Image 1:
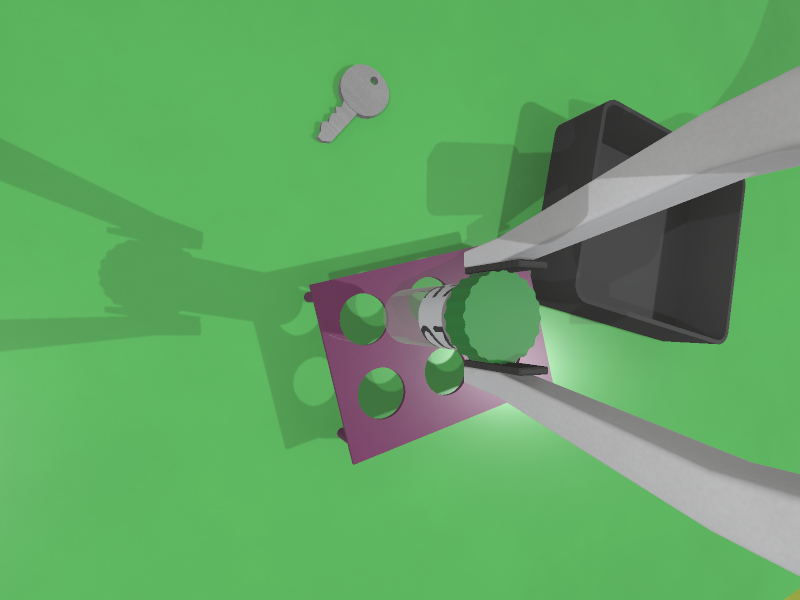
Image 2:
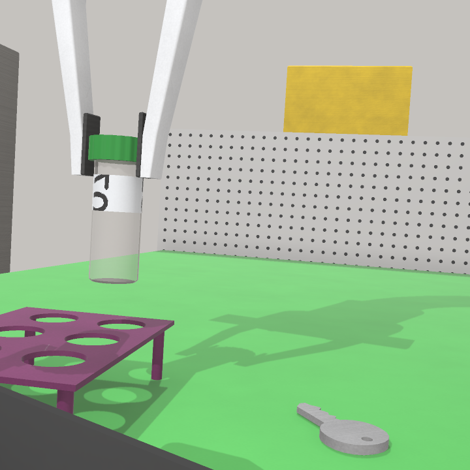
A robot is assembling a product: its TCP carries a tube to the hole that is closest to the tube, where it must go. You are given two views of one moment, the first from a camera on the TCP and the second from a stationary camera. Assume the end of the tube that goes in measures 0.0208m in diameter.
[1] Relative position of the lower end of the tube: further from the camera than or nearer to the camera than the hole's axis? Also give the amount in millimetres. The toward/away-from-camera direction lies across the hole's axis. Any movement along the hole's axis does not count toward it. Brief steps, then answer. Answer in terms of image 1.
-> Image 1: leading end at [407, 316], hole at [364, 319]
Image 2: leading end at [113, 280], hole at [121, 324]
Let g be the gap along the axis, d the offset away from image 1's camera, and s the offset downward in image 1
s ≈ -1.4 mm
In image 1 it looks 16.2 mm out along the axis: 0.36 g + 0.93 d + 0.01 s = 16.2
In image 2 it looks 18.2 mm out along the axis: 0.98 g - 0.16 d + 0.11 s = 18.2
Solving: g = 20.3 mm, d = 9.6 mm
Final answer: Further, 9.6 mm
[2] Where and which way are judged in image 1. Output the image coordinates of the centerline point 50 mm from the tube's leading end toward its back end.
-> [481, 317]
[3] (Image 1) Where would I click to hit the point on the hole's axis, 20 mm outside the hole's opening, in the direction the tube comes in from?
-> [383, 319]
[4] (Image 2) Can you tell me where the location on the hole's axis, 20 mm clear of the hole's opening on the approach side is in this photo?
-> [124, 279]
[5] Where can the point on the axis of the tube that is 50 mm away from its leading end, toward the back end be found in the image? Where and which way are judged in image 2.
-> [119, 163]
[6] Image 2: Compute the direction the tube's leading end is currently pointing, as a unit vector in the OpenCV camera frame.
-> [-0.06, 1.00, 0.05]
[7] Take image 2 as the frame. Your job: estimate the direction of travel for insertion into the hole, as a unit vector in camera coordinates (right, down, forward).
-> [-0.06, 1.00, 0.05]
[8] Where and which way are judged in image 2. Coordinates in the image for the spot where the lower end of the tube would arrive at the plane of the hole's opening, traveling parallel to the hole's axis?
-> [111, 327]
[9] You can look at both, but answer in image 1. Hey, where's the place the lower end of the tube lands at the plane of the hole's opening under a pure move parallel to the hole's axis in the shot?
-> [386, 316]
